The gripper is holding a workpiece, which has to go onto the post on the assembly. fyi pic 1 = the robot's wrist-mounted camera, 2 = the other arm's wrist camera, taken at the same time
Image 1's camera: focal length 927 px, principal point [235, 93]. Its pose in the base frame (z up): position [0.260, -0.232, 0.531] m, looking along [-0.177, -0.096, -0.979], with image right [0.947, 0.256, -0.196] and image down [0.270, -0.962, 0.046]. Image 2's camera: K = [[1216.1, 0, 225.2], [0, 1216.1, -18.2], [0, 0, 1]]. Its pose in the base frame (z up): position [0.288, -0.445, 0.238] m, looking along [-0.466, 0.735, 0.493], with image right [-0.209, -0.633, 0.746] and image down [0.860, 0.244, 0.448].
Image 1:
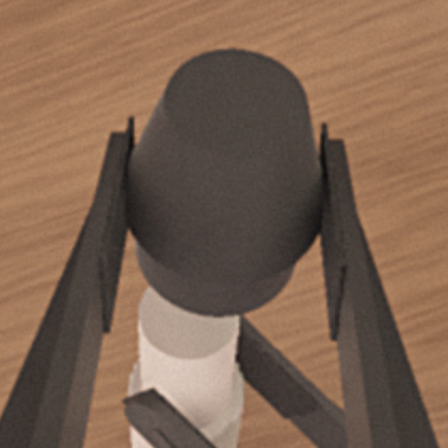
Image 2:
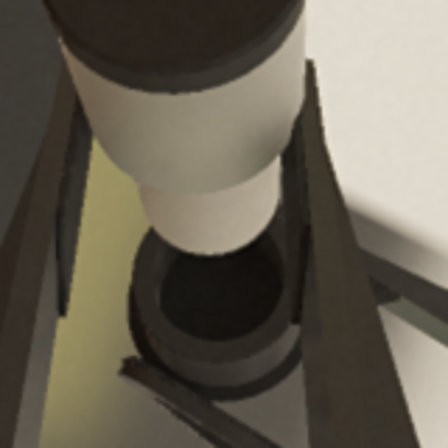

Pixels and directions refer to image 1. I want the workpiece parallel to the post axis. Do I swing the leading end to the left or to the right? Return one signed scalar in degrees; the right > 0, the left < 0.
2
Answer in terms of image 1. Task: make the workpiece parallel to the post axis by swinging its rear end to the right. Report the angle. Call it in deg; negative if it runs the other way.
-2
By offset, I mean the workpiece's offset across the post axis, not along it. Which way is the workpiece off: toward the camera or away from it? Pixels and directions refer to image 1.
Toward the camera, 2.6 mm.
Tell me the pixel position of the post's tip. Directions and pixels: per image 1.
[189, 312]
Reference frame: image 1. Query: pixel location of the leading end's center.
[216, 243]
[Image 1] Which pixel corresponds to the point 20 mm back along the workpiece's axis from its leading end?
[225, 181]
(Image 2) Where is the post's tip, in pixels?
[209, 185]
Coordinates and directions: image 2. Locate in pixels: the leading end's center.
[218, 274]
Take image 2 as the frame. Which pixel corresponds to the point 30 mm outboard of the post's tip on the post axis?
[218, 243]
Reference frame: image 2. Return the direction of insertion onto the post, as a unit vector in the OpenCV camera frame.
[-0.04, -0.48, -0.87]
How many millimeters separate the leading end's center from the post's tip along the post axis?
30.6 mm
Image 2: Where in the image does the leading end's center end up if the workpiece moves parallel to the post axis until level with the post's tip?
[208, 219]
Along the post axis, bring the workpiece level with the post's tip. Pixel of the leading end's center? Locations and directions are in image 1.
[210, 324]
